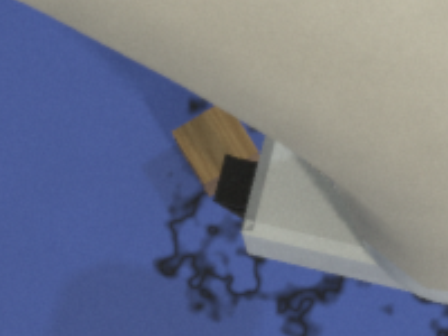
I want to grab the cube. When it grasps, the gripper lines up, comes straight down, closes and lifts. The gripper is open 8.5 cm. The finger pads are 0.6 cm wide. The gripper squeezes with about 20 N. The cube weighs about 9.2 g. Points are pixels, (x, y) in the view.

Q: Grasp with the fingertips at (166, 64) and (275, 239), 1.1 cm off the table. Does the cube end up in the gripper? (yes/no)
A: yes
